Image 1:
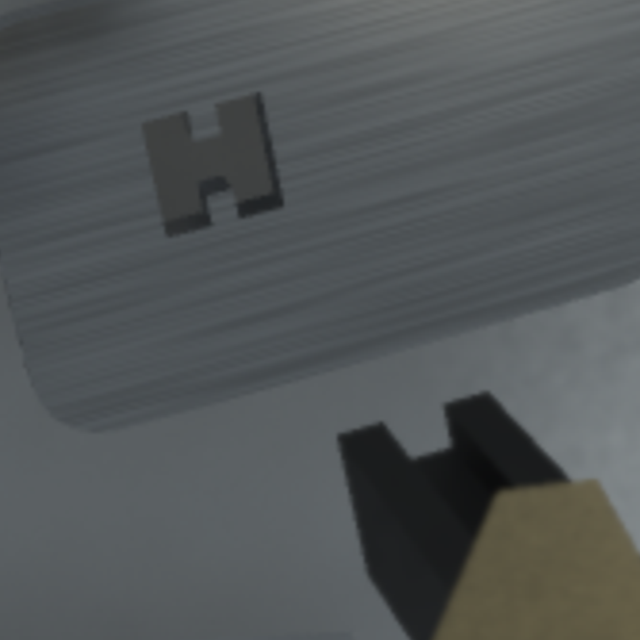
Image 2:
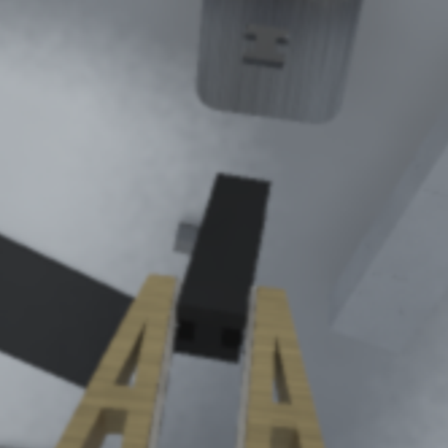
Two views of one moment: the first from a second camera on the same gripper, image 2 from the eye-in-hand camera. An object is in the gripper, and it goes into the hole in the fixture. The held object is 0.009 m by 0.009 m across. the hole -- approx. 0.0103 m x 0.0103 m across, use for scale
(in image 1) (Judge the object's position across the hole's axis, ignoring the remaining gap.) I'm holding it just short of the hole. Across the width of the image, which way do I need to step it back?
To the right.
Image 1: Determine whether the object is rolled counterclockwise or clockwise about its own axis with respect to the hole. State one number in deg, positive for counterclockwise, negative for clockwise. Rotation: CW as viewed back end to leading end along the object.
0
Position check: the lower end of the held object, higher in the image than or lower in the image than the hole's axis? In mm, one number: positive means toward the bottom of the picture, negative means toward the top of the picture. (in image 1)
+0.2
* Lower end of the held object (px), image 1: (427, 483)
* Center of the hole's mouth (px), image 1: (213, 165)
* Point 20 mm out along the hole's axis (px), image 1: (269, 242)
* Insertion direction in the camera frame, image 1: [-0.30, -0.22, 0.93]
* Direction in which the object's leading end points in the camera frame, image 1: [-0.29, -0.18, 0.94]
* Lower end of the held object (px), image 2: (241, 199)
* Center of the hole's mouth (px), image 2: (265, 46)
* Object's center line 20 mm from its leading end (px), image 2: (221, 277)
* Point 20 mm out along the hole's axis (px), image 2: (259, 82)
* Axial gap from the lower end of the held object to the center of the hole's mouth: 62.7 mm
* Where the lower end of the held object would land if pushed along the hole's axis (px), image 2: (264, 50)
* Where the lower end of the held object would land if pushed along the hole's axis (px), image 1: (202, 169)
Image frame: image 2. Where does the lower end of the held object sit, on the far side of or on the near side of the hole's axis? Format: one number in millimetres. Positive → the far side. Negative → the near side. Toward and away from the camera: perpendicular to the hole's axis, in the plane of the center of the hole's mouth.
+1.0
